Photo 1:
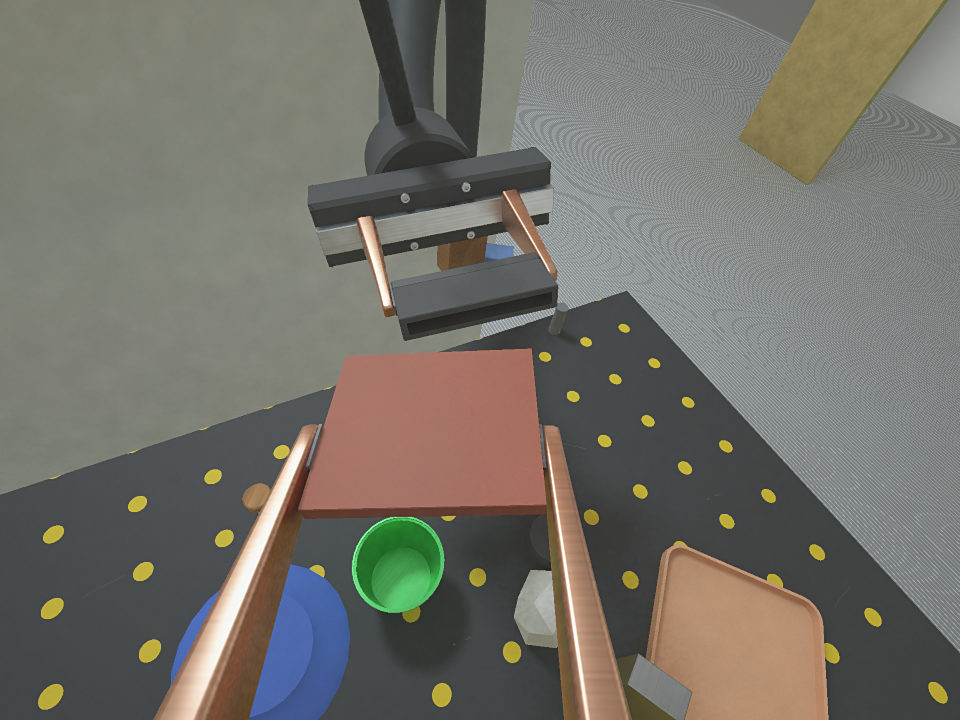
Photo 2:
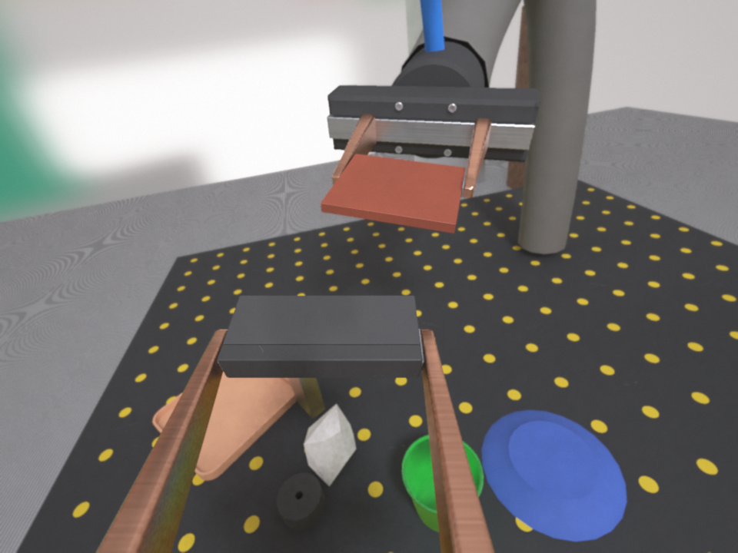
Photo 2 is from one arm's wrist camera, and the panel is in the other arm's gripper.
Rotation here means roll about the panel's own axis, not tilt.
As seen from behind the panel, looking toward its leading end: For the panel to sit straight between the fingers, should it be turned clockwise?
Yes
